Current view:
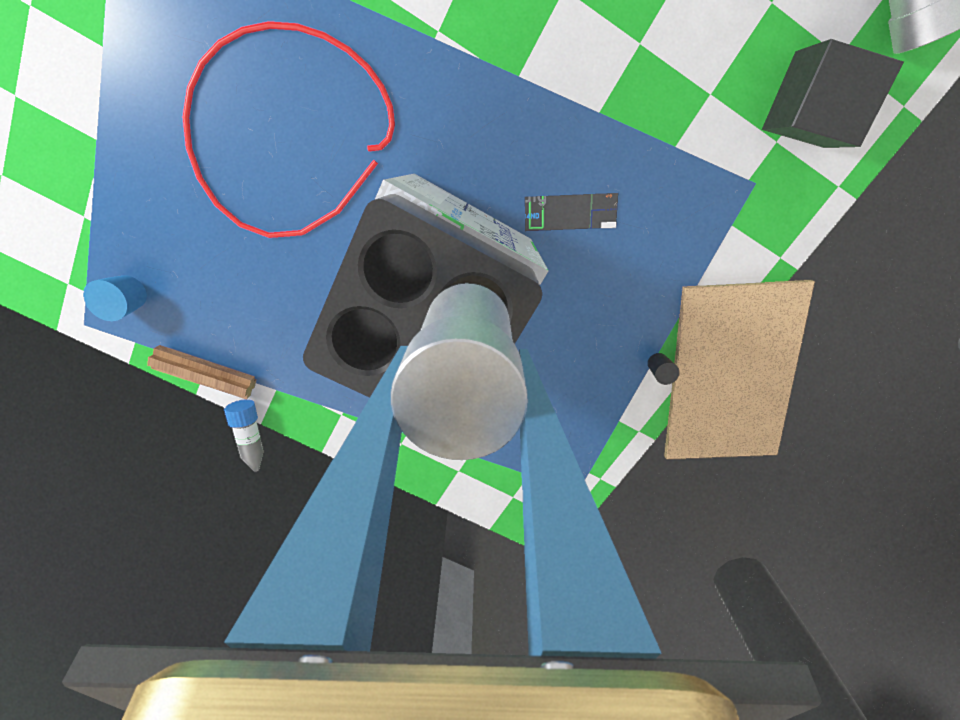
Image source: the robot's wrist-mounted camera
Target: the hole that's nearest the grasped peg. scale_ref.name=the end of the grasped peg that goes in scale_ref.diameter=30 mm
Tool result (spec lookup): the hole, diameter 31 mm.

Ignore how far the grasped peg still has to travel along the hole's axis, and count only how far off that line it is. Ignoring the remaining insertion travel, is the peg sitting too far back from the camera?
No.
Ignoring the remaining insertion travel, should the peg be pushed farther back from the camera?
Yes.
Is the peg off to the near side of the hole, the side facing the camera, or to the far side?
near
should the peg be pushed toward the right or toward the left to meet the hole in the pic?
toward the right
